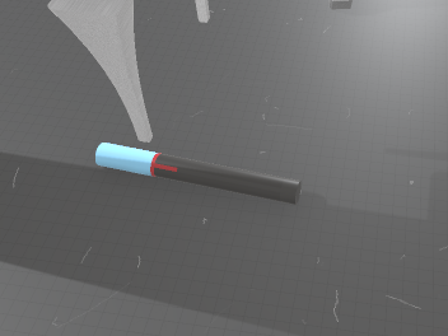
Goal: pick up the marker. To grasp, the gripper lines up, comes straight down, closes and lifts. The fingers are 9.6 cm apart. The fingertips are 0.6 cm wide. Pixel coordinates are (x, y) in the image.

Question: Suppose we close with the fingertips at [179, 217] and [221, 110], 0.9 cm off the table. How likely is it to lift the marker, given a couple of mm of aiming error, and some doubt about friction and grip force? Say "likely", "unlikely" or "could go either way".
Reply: could go either way
